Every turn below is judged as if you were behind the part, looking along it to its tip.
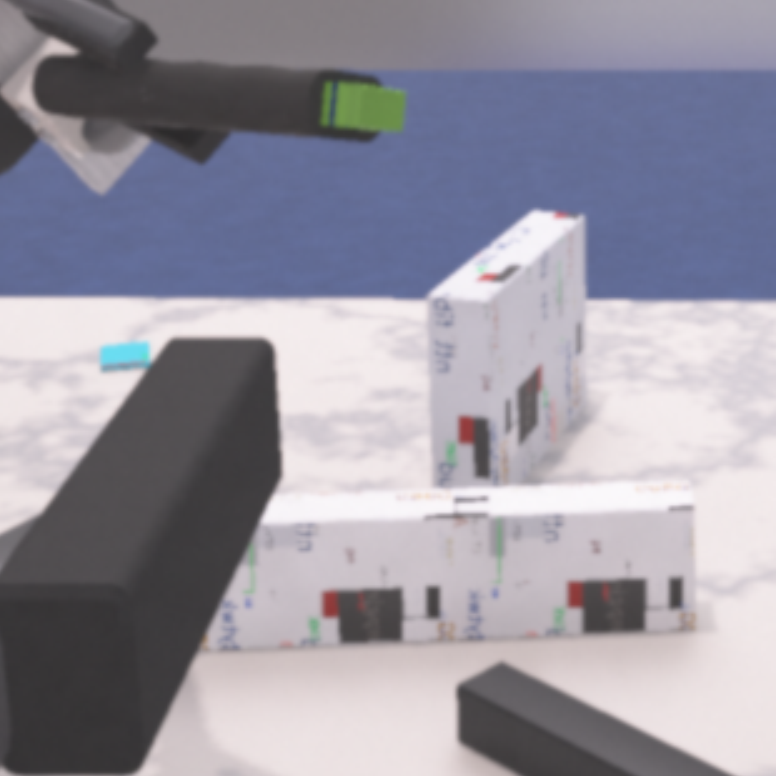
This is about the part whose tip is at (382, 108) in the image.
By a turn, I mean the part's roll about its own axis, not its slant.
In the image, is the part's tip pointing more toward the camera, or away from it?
toward
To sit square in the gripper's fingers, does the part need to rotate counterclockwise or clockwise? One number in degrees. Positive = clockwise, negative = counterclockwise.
-32
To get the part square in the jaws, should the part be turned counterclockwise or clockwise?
counterclockwise
